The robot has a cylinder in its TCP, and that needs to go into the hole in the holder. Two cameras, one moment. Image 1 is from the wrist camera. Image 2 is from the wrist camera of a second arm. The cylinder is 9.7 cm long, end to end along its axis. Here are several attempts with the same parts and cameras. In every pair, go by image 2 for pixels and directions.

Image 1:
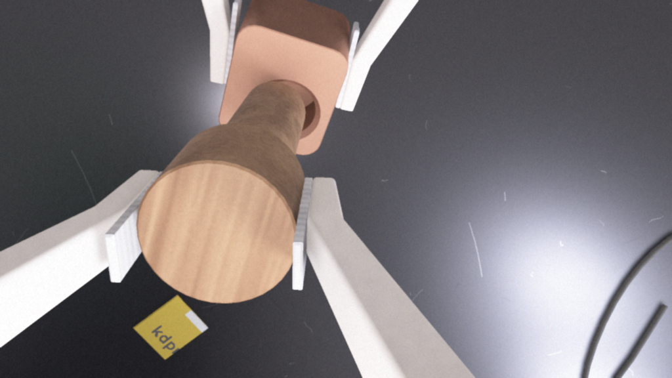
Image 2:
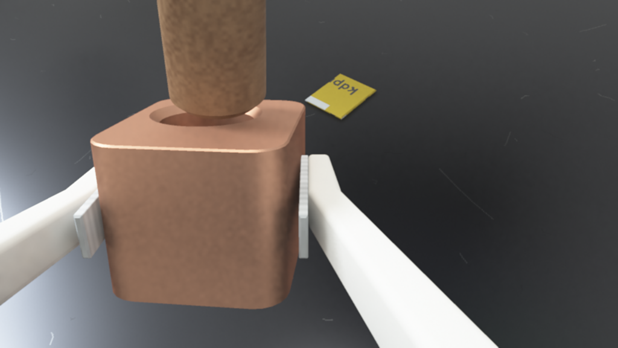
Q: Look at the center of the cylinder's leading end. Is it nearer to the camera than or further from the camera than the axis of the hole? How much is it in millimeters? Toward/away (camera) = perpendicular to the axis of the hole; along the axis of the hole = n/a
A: 2 mm nearer

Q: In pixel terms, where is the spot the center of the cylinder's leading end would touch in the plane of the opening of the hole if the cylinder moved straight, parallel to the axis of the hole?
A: (219, 114)

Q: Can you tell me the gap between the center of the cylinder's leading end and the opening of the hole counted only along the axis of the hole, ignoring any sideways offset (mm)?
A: 4

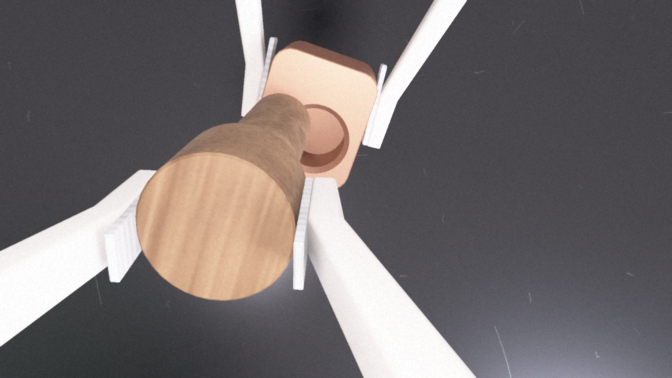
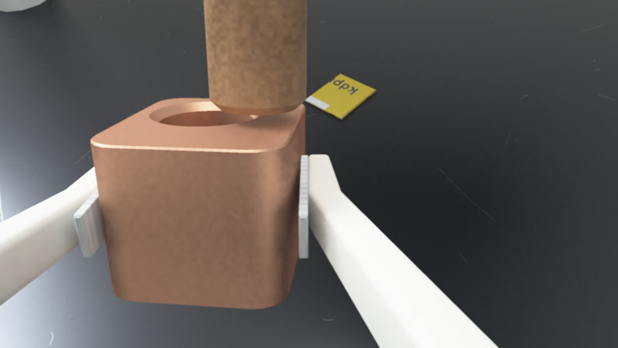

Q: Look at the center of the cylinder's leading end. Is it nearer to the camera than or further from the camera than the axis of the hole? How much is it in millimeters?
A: 6 mm nearer

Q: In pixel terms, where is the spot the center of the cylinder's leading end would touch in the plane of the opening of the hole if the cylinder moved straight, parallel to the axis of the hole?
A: (259, 116)

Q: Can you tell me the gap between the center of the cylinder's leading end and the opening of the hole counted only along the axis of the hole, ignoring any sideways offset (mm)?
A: 2

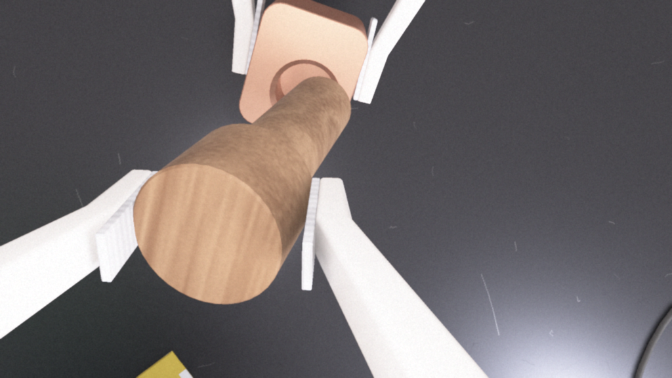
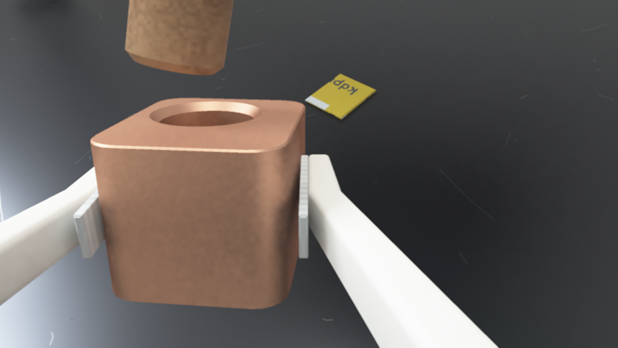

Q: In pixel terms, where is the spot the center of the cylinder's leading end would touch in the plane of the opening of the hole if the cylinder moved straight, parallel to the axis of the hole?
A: (178, 113)

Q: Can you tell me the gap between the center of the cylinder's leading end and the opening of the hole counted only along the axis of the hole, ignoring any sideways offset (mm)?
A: 11

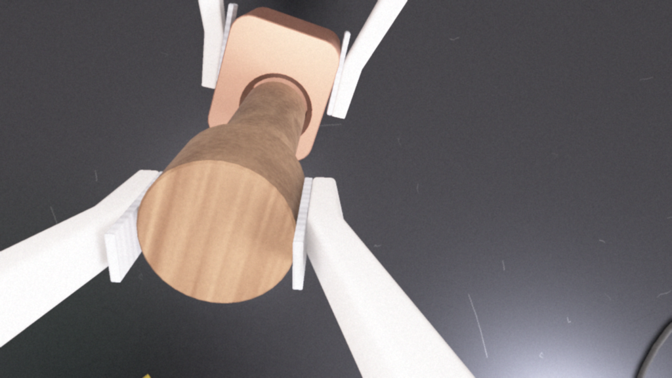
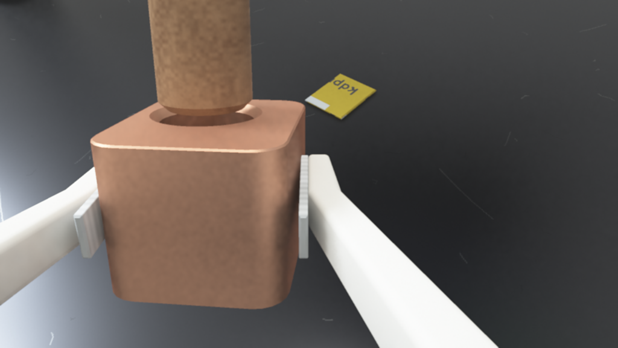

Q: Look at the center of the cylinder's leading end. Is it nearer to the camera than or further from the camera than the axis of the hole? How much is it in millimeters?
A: 0 mm

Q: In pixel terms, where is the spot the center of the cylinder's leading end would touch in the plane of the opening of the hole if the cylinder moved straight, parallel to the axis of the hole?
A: (206, 112)

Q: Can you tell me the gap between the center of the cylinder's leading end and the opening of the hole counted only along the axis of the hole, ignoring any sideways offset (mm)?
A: 1

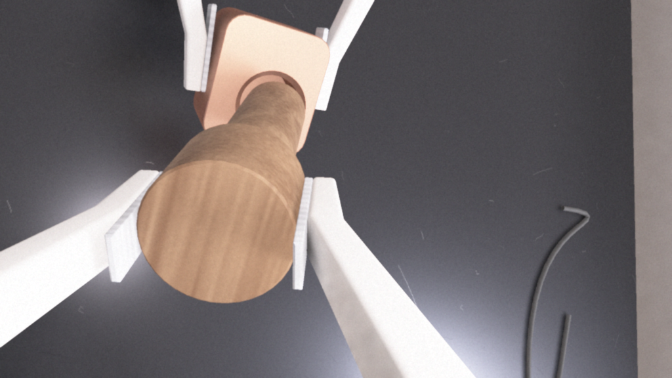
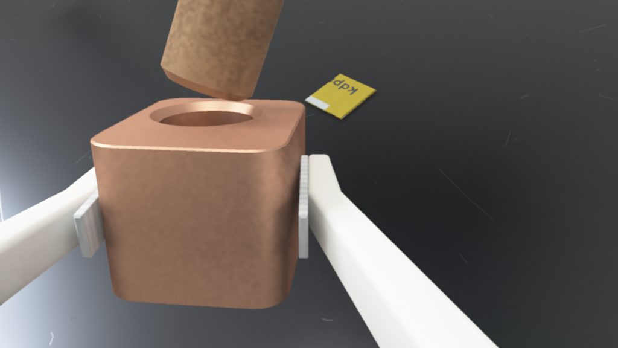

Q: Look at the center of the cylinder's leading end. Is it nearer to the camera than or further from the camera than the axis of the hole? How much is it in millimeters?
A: 0 mm

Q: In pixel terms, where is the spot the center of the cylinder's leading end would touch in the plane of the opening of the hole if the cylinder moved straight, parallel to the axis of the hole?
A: (206, 112)

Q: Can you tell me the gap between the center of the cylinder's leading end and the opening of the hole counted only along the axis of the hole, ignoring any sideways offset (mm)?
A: 6
